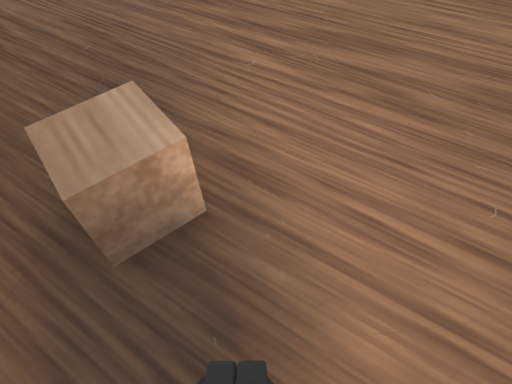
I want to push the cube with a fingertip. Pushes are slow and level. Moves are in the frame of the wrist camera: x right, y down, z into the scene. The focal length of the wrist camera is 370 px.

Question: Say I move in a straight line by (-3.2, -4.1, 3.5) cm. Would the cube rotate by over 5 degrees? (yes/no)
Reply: no

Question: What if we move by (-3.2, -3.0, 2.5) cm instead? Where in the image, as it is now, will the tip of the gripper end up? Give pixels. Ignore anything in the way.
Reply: (137, 241)

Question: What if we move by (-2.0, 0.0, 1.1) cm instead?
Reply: (165, 359)

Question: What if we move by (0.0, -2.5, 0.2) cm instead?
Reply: (238, 277)

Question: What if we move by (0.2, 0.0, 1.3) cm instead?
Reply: (246, 357)

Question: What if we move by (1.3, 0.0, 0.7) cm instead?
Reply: (291, 366)
